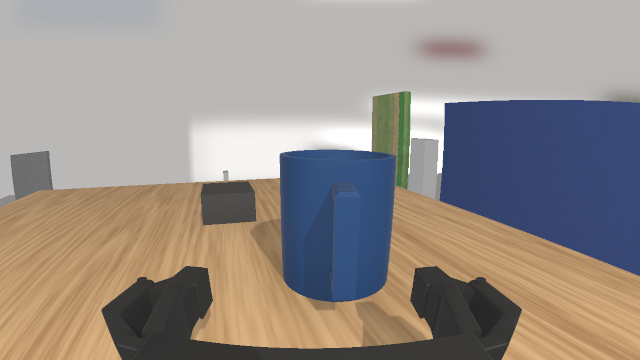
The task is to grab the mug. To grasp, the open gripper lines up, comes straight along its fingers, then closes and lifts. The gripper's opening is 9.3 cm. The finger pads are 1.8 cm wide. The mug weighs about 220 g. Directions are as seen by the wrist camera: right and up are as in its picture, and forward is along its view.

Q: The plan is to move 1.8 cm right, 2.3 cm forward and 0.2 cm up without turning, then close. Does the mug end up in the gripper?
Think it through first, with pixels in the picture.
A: Open fingertips: [258, 268] and [430, 264]
Their height above the table: 3.6 cm
Way in: clear.
The fingers overlap it by 0.5 cm from their tips.
Width at the pads: 1.1 cm
Once gripped, the pads press on it head-on.
Weight: about 220 g
Center of mass: [337, 228]
The pads can hold that.
Answer: Yes

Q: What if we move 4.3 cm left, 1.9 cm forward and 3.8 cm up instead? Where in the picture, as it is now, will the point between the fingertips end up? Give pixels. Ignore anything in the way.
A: [226, 200]

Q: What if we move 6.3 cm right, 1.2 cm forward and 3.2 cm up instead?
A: [440, 213]
